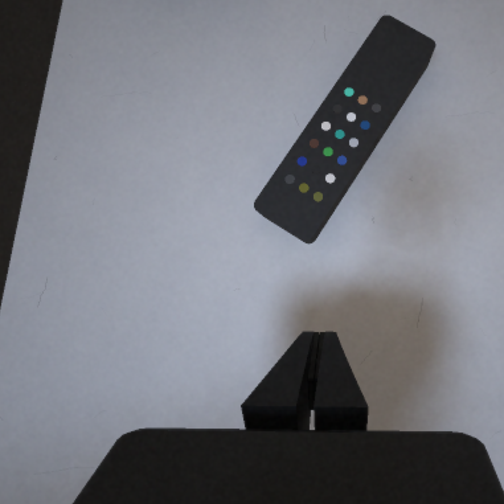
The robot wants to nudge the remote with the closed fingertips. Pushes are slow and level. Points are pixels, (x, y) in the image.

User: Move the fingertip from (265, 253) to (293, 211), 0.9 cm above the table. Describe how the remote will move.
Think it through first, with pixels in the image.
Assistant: In the image, it goes mostly up.
The center of mass is at (348, 128).
The push's line passes through the center of mass.
Pushing up, through the center of mass, slides it with almost no turn.
Answer: It slides along with almost no turn.
